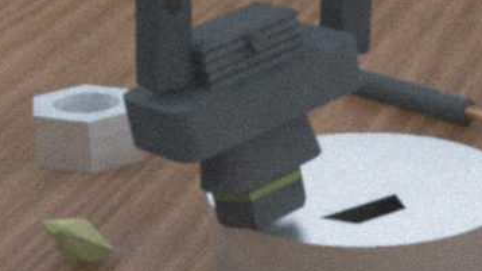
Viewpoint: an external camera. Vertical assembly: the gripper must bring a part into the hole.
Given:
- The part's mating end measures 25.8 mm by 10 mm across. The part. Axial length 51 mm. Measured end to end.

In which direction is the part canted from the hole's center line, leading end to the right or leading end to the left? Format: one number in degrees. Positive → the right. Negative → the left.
9

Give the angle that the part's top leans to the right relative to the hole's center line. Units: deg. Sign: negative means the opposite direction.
-9

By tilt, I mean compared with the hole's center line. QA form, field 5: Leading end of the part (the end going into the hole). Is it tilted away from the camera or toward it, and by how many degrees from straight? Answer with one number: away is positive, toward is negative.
2°

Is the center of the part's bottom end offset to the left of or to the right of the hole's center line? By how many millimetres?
left, 25 mm

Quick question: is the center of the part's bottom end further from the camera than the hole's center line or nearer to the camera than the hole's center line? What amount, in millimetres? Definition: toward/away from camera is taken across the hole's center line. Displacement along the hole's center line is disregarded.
nearer, 6 mm

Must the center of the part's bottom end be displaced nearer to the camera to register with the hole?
no
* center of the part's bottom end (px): [271, 214]
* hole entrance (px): [369, 210]
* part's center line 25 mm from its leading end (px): [252, 123]
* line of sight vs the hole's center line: 68°
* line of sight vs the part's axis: 66°
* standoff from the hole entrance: 2 mm
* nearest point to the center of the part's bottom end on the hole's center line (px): [369, 203]
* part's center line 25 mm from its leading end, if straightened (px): [268, 120]
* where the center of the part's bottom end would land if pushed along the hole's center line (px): [271, 221]
